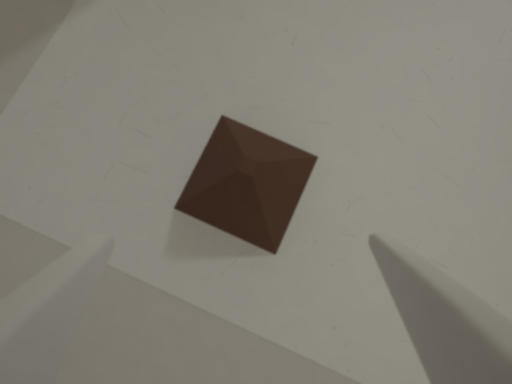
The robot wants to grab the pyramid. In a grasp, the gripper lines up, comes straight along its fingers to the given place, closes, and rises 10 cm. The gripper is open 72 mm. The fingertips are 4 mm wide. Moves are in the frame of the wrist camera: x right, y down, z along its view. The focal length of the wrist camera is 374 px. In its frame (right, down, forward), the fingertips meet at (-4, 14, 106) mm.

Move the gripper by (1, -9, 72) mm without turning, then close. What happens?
It slips out as the fingers close.

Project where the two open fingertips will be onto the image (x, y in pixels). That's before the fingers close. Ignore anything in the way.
(173, 202) and (324, 202)

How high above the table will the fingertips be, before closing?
12 mm

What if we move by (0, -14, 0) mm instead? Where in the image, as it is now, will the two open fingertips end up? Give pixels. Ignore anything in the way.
(114, 192) and (368, 191)

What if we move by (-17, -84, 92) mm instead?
(147, 58) and (284, 59)
